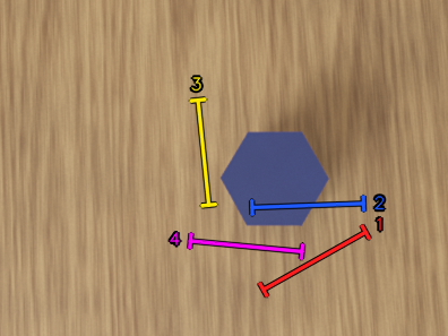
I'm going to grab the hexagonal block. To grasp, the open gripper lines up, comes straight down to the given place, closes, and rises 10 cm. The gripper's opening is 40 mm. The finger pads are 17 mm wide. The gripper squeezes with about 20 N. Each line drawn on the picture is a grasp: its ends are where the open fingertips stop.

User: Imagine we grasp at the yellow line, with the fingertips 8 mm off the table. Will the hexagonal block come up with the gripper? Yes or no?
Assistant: No
